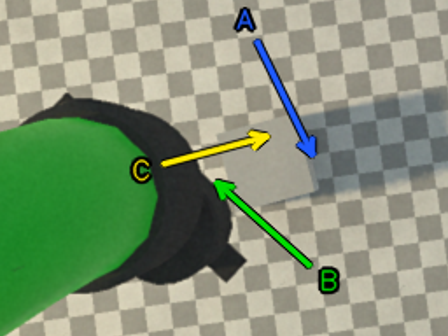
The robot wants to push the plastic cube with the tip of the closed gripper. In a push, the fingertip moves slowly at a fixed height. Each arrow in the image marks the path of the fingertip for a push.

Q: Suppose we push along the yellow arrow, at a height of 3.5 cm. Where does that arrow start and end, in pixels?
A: From (163, 163) to (266, 136)

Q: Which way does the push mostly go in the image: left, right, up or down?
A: right

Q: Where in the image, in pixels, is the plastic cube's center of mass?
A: (269, 162)

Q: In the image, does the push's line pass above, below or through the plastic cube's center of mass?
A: Above it

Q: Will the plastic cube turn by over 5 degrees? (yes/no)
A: yes
